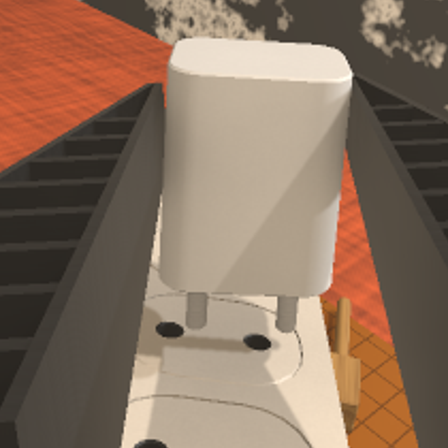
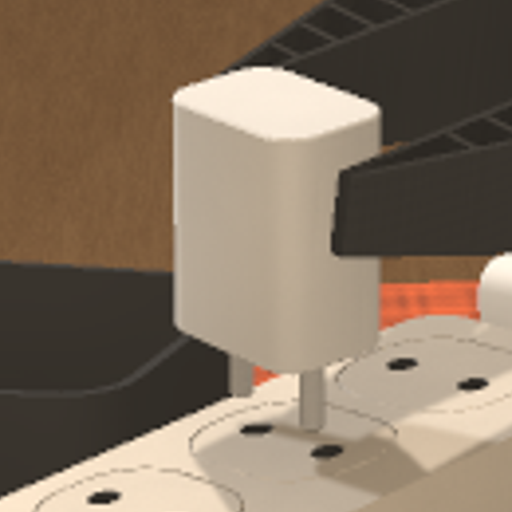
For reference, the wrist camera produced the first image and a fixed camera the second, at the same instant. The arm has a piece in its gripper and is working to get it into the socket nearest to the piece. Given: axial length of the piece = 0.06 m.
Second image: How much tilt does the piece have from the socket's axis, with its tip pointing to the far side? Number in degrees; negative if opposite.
3
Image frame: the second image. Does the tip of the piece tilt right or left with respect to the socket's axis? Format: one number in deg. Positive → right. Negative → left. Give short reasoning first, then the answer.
Tip at (277, 410)
50 mm back along its center line: (276, 153)
If it were straight, that would be at (243, 151)
The difference has a component of 32.4 px right
At about 5.68 px/mm, that's 32.4 / 5.68 = 5.7 mm
Its tail end leans asin(5.7 / 50) = 7° that way, so its tip points left
=> -7
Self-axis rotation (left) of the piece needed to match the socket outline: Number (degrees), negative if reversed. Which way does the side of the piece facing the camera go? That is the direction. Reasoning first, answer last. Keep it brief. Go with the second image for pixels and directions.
Across its tip, its midline runs from (268, 414) to (285, 407)
Matched to the socket, that would run from (268, 414) to (285, 407)
So it's rolled about 0°
=> 0
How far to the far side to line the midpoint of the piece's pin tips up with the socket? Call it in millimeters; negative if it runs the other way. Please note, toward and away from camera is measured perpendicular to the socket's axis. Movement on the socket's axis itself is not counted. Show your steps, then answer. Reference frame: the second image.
The second image: tip at (277, 410), socket at (291, 440)
The first image: tip at (240, 326), socket at (213, 335)
Let g be the gap along the axis, d the offset away from the second image's camera, and s the offset to the right in the second image
s ≈ -1.9 mm
In the second image it looks 5.6 mm out along the axis: 0.92 g + 0.38 d = 5.6
In the first image it looks 5.3 mm across the axis (right is positive): 0.82 d - 0.57 s = 5.3
Solving: g = 4.0 mm, d = 5.1 mm
=> -5.1
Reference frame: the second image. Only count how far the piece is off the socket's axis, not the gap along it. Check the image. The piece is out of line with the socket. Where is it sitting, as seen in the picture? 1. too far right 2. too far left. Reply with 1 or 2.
2
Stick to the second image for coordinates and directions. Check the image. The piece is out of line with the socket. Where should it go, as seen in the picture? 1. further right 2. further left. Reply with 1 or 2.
1
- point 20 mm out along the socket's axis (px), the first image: (230, 250)
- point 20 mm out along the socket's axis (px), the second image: (278, 337)
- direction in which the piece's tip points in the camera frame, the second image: [0.03, 0.91, 0.41]
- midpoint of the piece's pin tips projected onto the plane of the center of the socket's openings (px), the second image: (279, 431)
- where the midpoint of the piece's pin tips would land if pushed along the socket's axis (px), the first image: (237, 343)
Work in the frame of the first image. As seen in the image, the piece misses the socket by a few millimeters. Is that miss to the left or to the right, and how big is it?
To the right, 5.3 mm
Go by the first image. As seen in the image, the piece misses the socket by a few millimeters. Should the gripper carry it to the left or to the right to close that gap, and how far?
To the left, 5.3 mm
